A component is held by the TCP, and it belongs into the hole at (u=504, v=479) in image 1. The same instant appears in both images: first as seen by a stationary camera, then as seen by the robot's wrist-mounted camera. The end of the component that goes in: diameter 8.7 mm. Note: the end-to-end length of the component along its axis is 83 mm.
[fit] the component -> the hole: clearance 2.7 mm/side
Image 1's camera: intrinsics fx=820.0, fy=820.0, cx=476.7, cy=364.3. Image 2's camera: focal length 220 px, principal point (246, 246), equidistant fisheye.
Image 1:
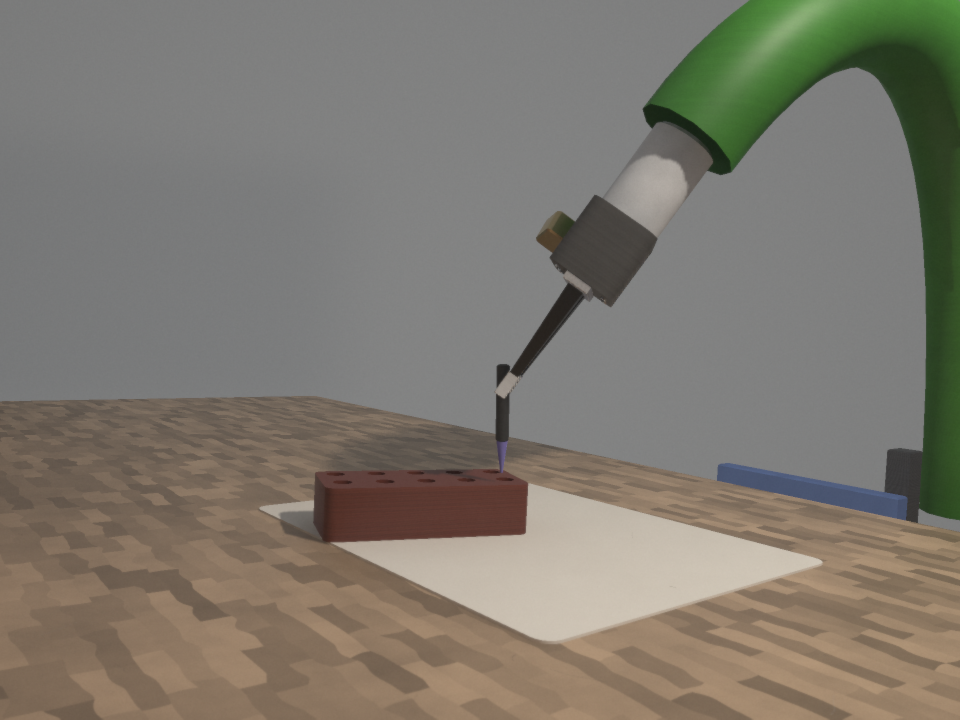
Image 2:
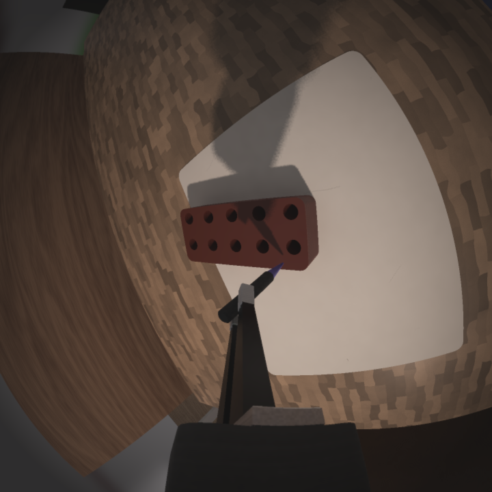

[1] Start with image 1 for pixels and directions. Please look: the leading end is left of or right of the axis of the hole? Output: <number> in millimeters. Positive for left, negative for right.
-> 3.0
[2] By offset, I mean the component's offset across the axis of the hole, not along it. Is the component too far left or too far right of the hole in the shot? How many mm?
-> Left, 3.0 mm
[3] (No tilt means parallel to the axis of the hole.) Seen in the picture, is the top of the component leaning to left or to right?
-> left
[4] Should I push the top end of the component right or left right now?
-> Right
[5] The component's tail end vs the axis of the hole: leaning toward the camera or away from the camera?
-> toward
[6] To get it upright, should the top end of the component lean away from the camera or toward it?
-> away
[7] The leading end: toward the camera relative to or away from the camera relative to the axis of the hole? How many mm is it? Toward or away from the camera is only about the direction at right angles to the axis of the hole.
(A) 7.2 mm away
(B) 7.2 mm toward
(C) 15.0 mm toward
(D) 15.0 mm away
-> C
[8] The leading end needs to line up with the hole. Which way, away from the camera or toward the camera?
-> away
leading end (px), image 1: (501, 472)
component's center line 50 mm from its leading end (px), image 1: (502, 408)
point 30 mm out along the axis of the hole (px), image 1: (506, 441)
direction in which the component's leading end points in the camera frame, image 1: [-0.01, 0.99, 0.17]
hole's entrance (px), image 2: (293, 247)
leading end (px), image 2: (282, 263)
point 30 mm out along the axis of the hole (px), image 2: (280, 257)
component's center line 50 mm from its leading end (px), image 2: (252, 291)
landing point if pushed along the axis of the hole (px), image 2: (286, 260)
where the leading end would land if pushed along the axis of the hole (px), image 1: (500, 482)
